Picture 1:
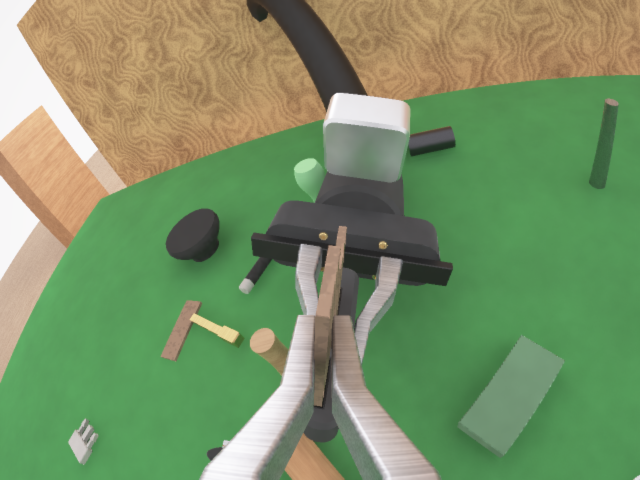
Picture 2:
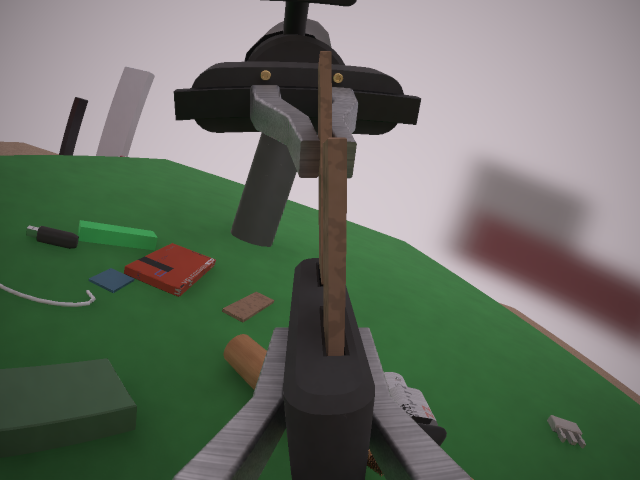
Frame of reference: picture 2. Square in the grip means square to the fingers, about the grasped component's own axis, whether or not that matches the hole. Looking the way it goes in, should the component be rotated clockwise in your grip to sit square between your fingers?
No
